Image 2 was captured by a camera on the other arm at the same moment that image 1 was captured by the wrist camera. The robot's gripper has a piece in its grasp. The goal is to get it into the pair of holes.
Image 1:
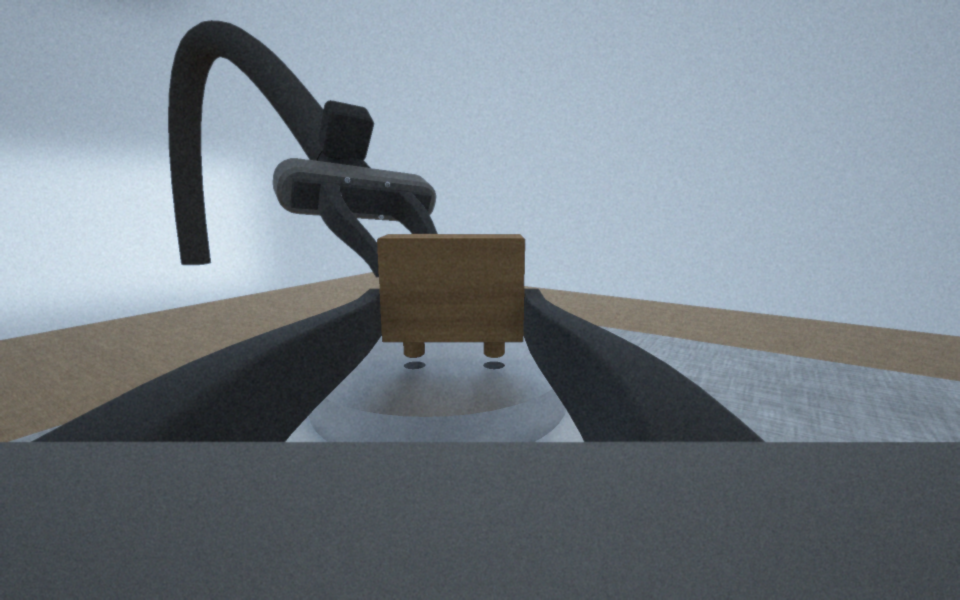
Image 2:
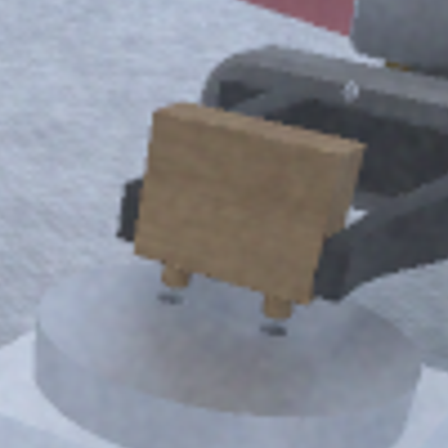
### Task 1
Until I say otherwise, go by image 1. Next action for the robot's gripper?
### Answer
It's lined up and straight, so slide it straight in.
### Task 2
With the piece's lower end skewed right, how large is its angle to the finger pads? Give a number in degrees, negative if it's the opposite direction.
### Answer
0
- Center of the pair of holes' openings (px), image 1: (454, 365)
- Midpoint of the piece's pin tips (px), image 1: (454, 354)
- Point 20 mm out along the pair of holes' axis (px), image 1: (453, 309)
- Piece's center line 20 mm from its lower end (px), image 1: (453, 298)
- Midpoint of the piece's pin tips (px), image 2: (224, 299)
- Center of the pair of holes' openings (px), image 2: (221, 314)
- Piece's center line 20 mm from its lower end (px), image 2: (240, 217)
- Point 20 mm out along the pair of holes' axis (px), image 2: (237, 233)
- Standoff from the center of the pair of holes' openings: 3.8 mm
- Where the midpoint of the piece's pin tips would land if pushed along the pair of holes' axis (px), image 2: (221, 314)
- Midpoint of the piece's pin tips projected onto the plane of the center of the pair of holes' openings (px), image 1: (454, 365)
